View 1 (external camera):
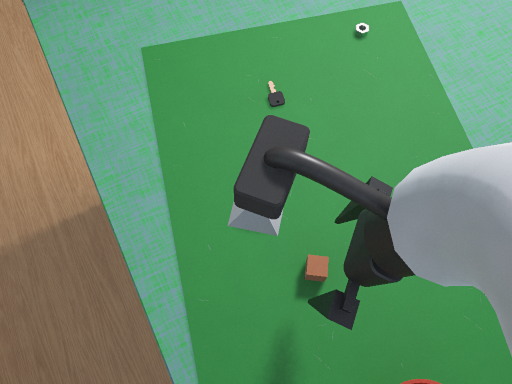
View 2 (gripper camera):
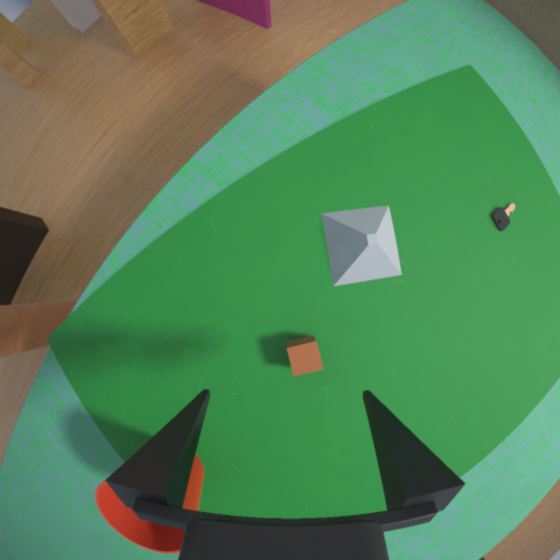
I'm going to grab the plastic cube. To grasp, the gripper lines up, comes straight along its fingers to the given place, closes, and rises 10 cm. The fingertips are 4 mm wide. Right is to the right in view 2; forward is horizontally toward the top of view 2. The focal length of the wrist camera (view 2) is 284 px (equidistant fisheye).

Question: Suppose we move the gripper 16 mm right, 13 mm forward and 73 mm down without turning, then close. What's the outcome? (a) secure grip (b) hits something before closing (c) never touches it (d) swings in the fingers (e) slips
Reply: a

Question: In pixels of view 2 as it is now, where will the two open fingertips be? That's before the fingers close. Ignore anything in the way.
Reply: (255, 341) and (359, 340)

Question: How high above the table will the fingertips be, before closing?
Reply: 14 mm

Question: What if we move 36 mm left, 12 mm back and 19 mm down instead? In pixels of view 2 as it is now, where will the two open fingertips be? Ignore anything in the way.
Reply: (163, 393) and (290, 401)

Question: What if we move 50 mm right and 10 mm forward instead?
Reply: (308, 375) and (448, 366)

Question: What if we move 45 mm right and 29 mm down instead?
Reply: (296, 376) and (417, 370)

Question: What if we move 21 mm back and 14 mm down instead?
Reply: (218, 416) and (354, 417)

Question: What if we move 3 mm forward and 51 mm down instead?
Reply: (229, 361) and (344, 361)

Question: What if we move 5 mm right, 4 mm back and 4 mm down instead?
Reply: (222, 397) and (370, 396)

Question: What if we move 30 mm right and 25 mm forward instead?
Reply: (268, 346) and (420, 342)

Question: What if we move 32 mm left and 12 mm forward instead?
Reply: (152, 365) and (300, 373)
